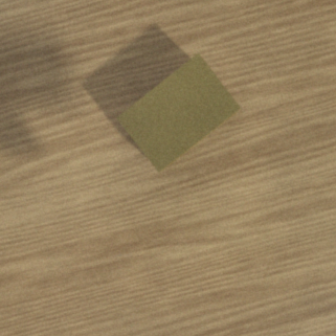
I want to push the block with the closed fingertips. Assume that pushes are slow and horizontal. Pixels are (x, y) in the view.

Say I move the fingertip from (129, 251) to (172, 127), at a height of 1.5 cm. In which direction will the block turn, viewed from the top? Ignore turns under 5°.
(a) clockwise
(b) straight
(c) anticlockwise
b
